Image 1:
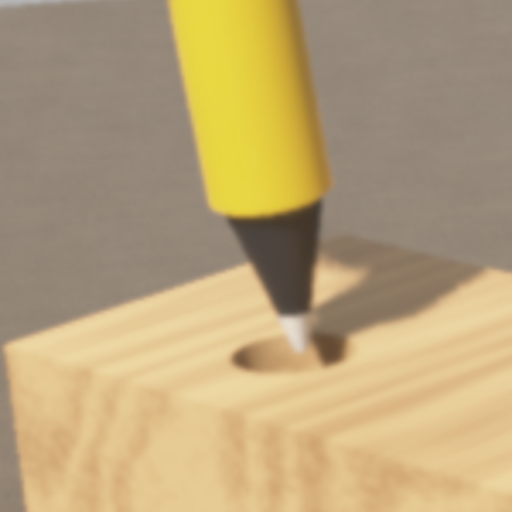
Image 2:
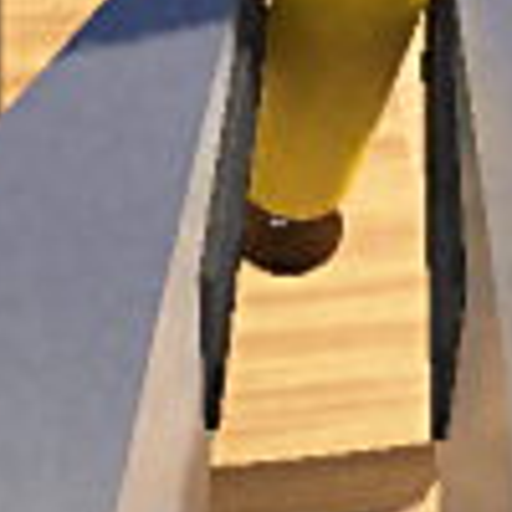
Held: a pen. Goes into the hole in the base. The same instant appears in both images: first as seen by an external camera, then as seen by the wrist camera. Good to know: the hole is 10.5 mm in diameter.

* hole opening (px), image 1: [293, 353]
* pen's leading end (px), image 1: [301, 349]
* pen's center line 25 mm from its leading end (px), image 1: [246, 63]
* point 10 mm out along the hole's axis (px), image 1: [282, 238]
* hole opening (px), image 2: [285, 224]
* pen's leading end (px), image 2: [278, 221]
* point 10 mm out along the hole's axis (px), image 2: [287, 183]
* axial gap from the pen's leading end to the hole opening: 0.2 mm
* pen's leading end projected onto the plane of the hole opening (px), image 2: [278, 222]
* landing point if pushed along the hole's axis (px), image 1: [301, 352]
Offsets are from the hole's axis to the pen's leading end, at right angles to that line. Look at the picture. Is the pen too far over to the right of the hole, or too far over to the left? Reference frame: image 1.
right
